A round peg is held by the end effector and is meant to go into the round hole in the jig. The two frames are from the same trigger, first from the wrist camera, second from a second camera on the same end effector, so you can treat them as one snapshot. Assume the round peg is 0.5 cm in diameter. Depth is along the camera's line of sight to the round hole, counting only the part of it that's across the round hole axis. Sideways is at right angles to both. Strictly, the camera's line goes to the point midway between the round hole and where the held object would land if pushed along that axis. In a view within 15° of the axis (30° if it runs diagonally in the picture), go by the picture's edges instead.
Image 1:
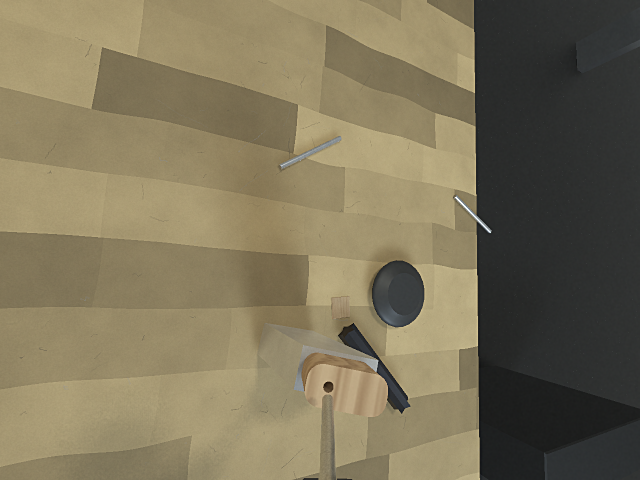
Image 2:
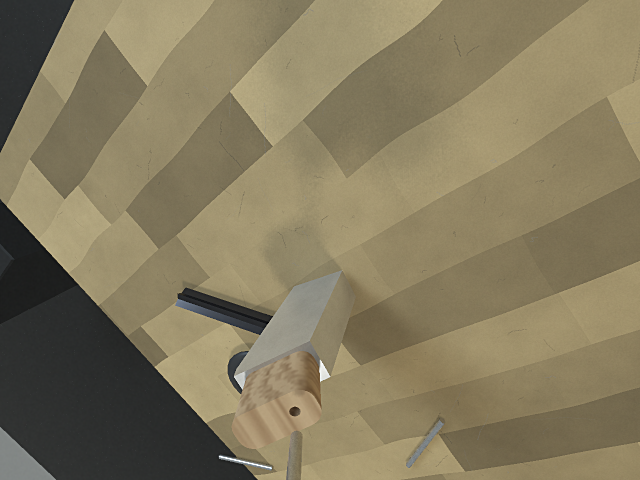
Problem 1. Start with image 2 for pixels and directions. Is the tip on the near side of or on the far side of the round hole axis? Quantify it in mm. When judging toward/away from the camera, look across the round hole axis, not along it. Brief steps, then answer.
Image 2: tip at (296,436), round hole at (294,411)
Image 1: tip at (327,399), round hole at (328,387)
Let g be the gap along the axis, d the offset away from image 2's camera, and s the offset to the right in image 2
s ≈ 1.3 mm
In image 2 it looks 8.8 mm out along the axis: 0.68 g + 0.73 d = 8.8
In image 1 it looks -2.6 mm across the axis (right is positive): 0.93 d - 0.37 s = -2.6
Solving: g = 15.4 mm, d = -2.3 mm
=> 2.3 mm to the near side

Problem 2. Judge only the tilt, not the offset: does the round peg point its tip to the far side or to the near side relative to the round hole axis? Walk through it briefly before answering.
If it were straight, the round peg would be seen about 46° from end-on
It's seen about 33° from end-on
Its back end leans 46 - 33 = 13° to the near side, so its tip points to the far side
=> far side

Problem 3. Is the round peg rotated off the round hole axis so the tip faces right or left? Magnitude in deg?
1 degree right

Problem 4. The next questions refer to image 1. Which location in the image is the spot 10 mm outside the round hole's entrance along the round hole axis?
(331,393)

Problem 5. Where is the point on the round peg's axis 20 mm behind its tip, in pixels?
(327,428)

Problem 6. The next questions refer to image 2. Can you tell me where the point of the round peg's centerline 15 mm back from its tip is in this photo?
(294,464)

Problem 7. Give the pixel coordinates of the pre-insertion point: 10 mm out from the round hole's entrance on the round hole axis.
(293,430)

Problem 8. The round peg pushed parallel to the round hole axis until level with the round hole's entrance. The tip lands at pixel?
(298,407)

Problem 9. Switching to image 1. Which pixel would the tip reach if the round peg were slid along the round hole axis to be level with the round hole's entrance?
(323,389)
